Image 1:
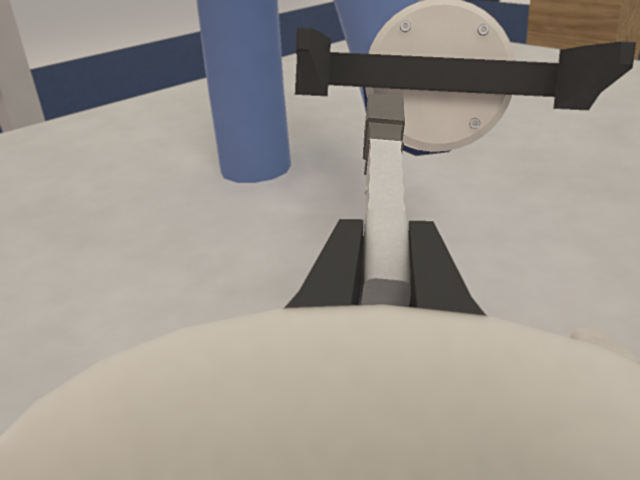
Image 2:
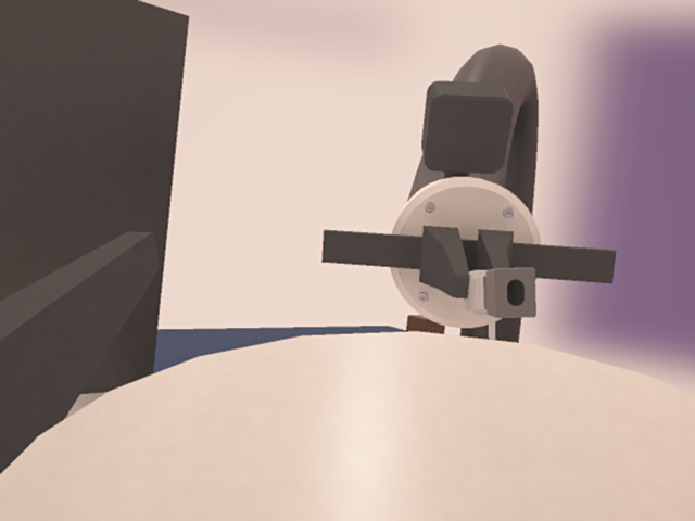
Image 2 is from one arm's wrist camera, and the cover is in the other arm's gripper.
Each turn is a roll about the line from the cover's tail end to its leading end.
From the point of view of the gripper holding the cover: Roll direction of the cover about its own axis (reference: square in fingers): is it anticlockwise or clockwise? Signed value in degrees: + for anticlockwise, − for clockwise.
-5
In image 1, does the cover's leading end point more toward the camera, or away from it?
Away
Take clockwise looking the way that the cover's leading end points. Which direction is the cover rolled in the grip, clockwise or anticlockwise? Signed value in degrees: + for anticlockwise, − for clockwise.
-5
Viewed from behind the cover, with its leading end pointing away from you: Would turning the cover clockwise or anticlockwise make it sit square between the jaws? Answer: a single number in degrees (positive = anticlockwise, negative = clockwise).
5
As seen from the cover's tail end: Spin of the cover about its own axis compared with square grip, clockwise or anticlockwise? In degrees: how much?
5° clockwise
